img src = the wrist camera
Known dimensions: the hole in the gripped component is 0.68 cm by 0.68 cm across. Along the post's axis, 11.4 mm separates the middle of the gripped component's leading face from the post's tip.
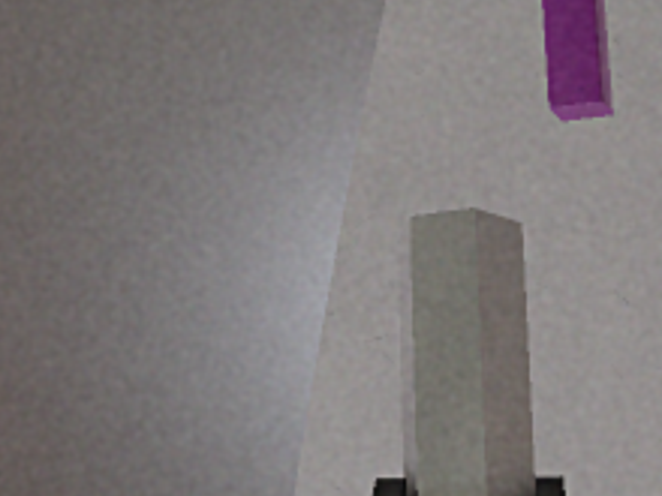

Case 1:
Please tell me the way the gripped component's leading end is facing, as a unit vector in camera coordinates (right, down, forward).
[-0.04, -0.98, 0.18]
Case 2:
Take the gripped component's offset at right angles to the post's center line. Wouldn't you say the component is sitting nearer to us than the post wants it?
No
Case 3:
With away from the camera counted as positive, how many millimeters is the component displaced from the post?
9.3 mm
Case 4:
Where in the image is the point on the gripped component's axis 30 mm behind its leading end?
(468, 474)
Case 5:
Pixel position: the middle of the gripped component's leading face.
(459, 229)
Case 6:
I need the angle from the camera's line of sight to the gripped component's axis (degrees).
70°
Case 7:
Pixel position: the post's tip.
(581, 111)
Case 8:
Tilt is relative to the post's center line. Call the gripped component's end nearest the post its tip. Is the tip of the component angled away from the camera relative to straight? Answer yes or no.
yes
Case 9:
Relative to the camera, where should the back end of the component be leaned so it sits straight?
Away from the camera
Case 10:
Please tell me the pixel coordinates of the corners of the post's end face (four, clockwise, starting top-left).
(547, 107), (602, 101), (614, 115), (562, 121)
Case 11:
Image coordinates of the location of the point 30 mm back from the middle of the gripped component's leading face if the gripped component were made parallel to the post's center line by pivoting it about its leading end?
(471, 476)
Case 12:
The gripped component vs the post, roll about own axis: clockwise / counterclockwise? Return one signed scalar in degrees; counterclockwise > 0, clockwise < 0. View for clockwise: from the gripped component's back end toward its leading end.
-4
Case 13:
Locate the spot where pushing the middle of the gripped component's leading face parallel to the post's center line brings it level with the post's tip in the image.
(454, 139)
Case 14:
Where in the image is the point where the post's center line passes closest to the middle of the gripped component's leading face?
(588, 207)
